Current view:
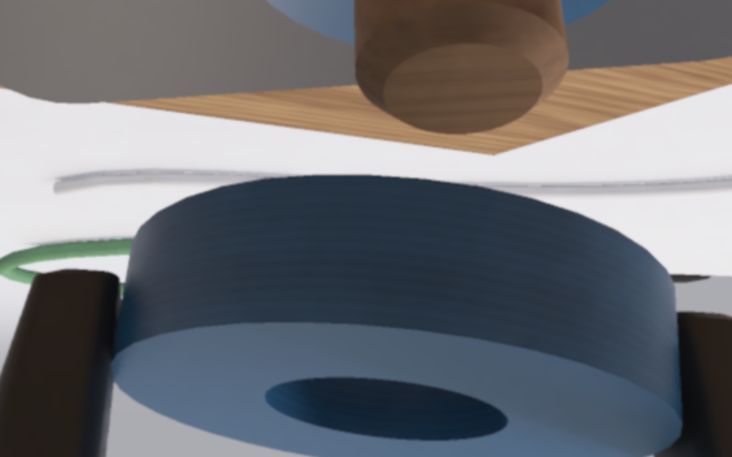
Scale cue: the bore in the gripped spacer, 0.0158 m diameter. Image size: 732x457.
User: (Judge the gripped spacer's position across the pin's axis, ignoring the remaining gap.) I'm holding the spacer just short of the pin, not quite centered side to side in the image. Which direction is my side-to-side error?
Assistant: Leftward.
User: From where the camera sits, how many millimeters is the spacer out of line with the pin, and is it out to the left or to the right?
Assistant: 5.6 mm, to the left
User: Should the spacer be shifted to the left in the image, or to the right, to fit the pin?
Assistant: It should be shifted to the right.
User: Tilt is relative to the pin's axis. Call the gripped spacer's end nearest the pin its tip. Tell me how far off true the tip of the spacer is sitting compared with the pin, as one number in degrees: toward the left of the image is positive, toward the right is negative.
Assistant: -6°
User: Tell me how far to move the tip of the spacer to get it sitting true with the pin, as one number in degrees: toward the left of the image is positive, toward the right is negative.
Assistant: 6°
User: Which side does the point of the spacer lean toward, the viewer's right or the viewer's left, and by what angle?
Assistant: The viewer's right, 6°
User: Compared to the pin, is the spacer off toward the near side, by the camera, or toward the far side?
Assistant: Toward the far side, 4.0 mm.
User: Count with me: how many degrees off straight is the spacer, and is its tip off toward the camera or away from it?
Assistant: 7 degrees, toward the camera.
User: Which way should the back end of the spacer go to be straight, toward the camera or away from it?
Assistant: Toward the camera, by 7°.
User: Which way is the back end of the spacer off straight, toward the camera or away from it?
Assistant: Away from the camera, by 7°.
